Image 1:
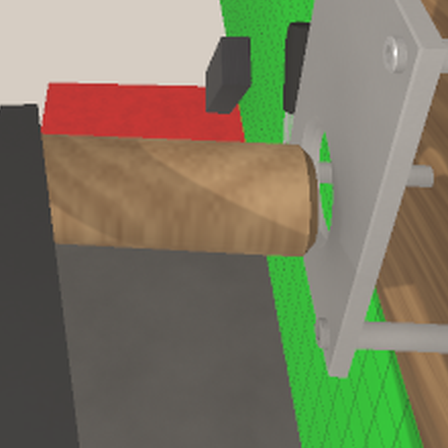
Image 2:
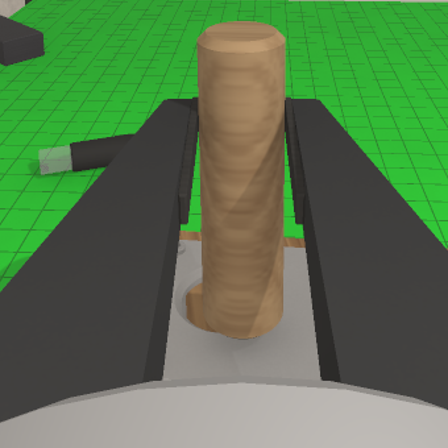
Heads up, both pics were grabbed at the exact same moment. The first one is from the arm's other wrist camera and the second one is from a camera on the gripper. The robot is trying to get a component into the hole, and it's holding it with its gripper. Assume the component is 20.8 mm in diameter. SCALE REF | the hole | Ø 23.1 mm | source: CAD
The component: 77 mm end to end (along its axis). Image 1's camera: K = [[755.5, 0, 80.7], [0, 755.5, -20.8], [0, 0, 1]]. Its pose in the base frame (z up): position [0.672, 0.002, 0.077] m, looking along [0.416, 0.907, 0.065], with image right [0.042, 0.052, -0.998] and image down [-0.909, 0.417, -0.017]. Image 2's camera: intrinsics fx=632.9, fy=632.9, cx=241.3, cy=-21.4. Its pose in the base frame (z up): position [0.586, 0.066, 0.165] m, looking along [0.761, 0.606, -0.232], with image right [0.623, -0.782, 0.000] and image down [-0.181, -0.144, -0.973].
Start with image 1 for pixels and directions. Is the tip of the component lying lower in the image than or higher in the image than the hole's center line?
Lower
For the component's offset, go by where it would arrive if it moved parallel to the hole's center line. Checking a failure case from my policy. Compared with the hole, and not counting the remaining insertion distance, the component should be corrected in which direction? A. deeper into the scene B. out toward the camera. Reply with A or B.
A
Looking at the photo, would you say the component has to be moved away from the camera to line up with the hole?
Yes
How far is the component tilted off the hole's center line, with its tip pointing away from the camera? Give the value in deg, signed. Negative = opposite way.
-1
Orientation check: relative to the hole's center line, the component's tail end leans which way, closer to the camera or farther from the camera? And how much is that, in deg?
1° farther
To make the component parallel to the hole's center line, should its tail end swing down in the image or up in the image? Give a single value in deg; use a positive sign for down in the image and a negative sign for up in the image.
1
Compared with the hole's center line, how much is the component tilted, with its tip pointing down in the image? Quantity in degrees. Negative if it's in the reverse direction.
1
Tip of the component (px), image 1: (309, 200)
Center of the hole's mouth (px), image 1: (315, 180)
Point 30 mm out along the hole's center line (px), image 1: (171, 175)
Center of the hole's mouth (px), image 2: (222, 295)
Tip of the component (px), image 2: (243, 314)
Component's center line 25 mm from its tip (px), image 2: (242, 228)
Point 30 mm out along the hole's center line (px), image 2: (221, 199)
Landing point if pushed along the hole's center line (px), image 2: (243, 328)
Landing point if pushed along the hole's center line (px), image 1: (332, 200)
